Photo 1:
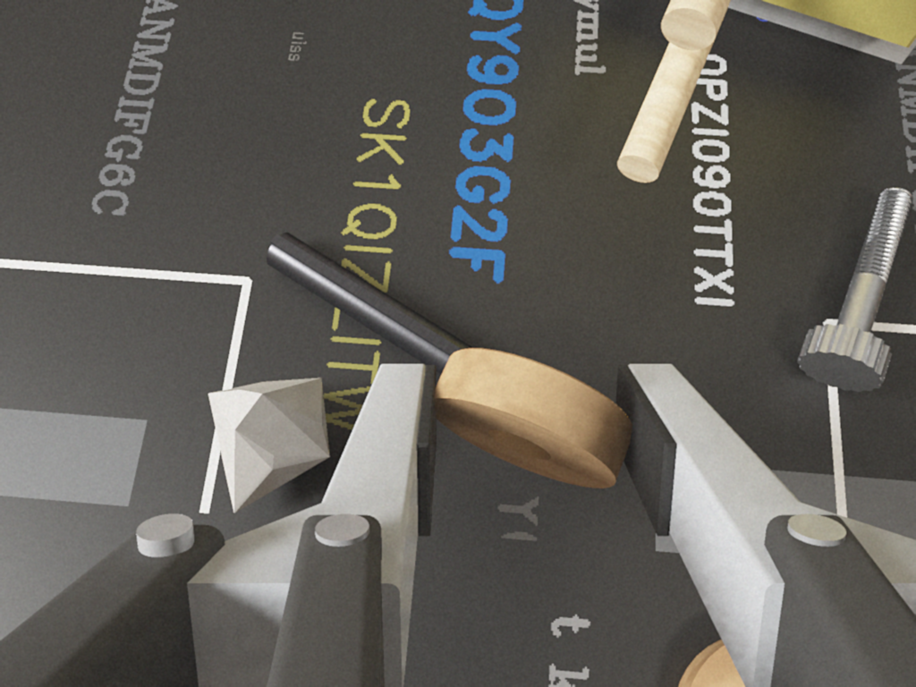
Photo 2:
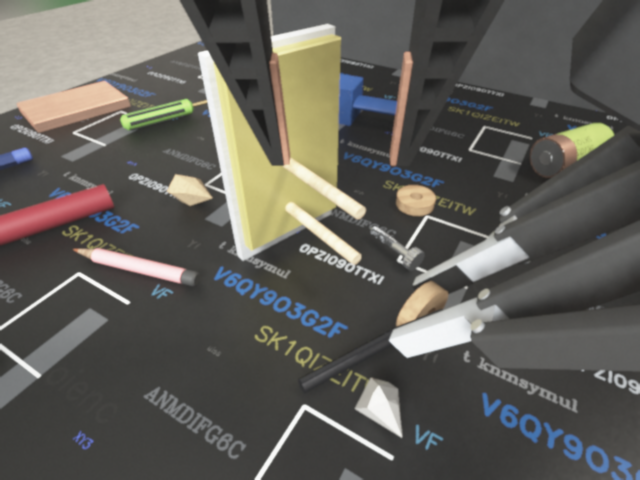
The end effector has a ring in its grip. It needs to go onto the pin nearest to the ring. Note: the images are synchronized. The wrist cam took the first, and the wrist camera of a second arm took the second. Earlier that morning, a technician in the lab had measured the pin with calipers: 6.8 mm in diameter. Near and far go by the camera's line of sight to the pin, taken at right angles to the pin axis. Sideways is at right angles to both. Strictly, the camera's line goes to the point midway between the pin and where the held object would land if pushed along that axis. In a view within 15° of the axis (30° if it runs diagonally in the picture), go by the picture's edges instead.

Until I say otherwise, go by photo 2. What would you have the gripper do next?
It's lined up and straight, so push it straight on.

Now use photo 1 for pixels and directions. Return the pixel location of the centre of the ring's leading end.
(539,396)

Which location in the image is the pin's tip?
(637,168)

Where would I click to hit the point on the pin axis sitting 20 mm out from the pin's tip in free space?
(594,272)

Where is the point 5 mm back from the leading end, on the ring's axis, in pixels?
(527,427)

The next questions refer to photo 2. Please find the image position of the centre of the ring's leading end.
(416,305)

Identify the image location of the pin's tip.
(356,259)

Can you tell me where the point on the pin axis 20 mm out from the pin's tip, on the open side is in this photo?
(383,280)

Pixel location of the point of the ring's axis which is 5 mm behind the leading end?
(424,311)

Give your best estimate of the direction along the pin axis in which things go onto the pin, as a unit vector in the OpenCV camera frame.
[-0.65, -0.52, 0.55]

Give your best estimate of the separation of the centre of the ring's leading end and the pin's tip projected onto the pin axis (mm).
42 mm

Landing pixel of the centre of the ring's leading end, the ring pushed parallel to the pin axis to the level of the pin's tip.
(356,258)

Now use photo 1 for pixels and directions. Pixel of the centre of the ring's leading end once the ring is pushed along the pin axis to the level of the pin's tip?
(637,166)

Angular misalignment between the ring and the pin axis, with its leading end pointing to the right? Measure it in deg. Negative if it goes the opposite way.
0
